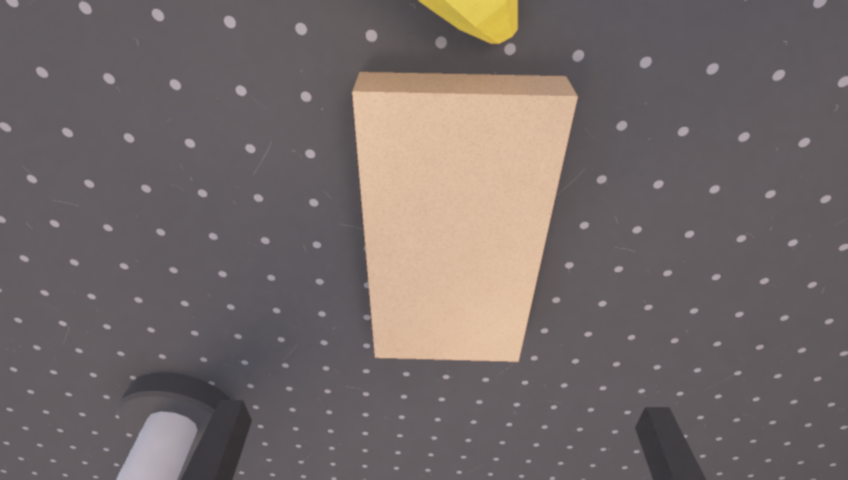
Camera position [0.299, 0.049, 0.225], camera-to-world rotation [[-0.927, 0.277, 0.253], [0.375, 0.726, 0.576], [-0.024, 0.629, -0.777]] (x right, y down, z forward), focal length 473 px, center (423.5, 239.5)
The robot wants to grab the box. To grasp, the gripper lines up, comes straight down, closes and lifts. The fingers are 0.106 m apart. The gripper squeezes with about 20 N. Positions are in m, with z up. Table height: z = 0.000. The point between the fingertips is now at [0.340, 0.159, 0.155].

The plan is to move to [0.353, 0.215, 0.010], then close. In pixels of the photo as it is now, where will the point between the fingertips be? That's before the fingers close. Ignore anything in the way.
[452, 240]

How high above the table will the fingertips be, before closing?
0.010 m

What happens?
It's held firmly, and lifts cleanly.

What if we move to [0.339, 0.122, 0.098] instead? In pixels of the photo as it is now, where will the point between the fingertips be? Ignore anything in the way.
[402, 191]

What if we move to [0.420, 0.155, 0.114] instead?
[236, 348]
